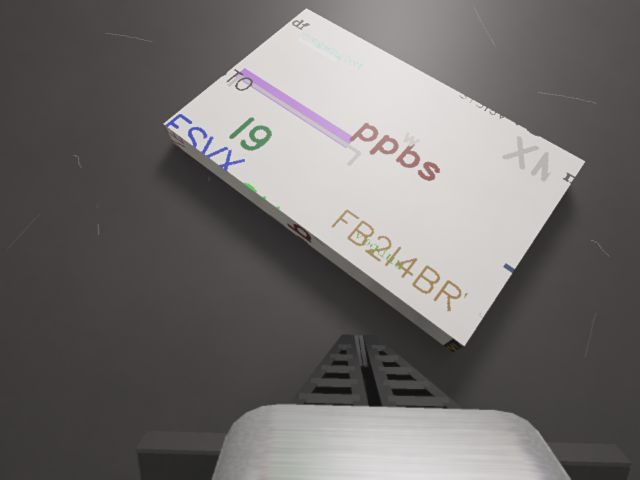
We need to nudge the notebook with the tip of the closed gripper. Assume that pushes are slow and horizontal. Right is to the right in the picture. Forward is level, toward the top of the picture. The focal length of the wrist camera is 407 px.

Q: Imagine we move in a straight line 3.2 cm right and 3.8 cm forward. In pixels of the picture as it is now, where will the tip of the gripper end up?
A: (435, 243)

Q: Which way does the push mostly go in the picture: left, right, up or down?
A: up

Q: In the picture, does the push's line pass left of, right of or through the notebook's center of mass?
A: Right of it

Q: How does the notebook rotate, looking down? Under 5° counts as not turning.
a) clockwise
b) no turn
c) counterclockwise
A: c

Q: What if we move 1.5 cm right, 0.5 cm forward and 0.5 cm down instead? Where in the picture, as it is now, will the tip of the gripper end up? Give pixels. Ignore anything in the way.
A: (397, 329)

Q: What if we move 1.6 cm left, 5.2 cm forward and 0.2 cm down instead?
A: (313, 214)

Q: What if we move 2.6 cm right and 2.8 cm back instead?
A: (440, 428)

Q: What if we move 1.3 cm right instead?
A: (393, 341)

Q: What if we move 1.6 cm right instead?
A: (403, 341)
